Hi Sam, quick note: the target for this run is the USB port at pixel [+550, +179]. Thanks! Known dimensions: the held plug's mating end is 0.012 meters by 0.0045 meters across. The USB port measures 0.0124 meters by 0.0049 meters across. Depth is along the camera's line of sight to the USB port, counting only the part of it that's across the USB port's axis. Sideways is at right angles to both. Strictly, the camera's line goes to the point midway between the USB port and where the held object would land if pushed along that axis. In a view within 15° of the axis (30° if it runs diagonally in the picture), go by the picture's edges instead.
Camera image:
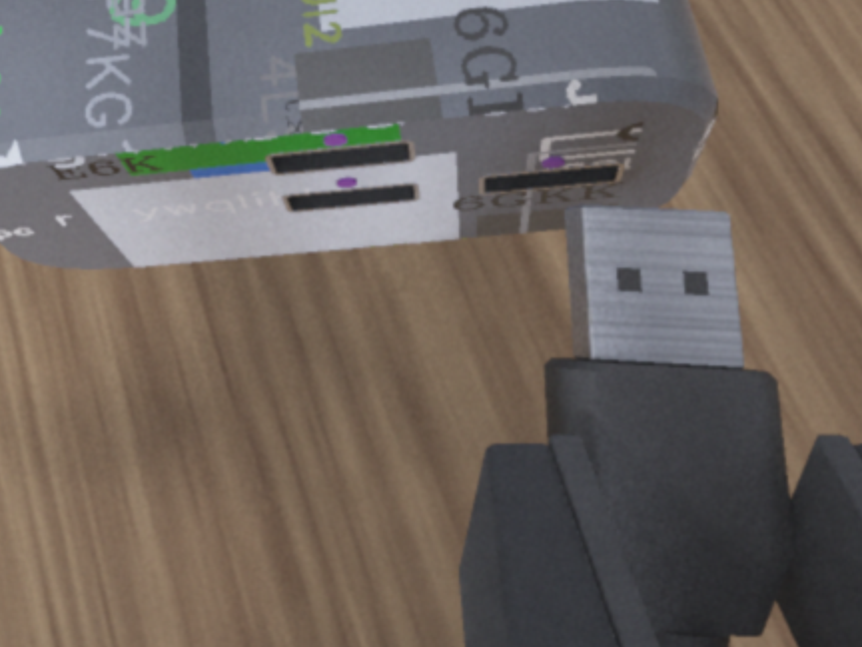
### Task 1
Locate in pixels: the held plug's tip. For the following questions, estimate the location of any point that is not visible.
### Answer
[645, 209]

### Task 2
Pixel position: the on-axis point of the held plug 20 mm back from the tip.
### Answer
[666, 474]

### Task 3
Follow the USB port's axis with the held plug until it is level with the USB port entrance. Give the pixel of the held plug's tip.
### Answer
[623, 123]

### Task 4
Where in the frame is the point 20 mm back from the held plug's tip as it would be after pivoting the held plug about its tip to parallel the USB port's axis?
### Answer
[712, 475]

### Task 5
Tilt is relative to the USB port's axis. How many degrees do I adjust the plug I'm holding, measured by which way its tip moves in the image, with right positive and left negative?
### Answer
-9°

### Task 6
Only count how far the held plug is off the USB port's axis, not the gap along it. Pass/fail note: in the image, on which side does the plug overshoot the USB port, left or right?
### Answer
Right

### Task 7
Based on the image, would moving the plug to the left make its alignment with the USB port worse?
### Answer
No

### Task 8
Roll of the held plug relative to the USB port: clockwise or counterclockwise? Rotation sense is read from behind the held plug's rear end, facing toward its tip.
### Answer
Clockwise

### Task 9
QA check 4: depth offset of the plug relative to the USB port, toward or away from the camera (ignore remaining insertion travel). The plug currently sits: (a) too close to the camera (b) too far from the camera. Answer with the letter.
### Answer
a

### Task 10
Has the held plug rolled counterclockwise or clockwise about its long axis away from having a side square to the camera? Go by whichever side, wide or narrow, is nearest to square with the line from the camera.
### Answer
Clockwise

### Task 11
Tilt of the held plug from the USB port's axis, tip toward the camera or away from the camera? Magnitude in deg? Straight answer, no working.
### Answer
12° toward

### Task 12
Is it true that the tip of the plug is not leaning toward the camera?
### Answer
No
